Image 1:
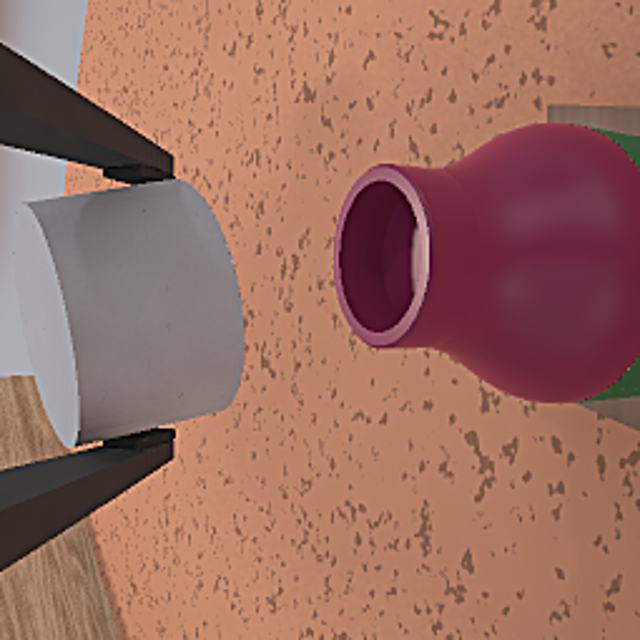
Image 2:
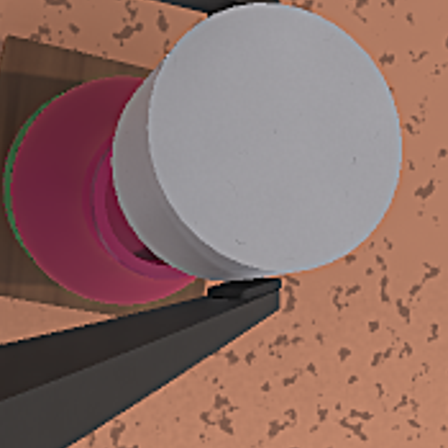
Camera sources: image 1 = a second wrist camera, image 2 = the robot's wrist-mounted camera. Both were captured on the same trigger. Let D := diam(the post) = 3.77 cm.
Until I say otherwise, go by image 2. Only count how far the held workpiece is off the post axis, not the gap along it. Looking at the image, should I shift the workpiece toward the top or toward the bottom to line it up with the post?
Shift it toward the bottom of the image.
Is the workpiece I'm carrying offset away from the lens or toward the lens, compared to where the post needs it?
It's offset toward the lens.
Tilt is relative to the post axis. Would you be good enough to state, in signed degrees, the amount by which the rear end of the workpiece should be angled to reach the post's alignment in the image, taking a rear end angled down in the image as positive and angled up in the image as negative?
+11°
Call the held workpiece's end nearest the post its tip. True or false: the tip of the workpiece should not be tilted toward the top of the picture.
False
